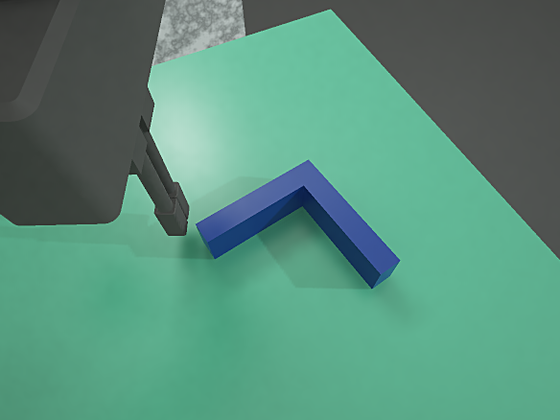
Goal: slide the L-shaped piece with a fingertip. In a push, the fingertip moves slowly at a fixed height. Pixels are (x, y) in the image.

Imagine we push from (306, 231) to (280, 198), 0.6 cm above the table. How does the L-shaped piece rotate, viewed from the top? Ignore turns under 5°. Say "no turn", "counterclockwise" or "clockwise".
no turn
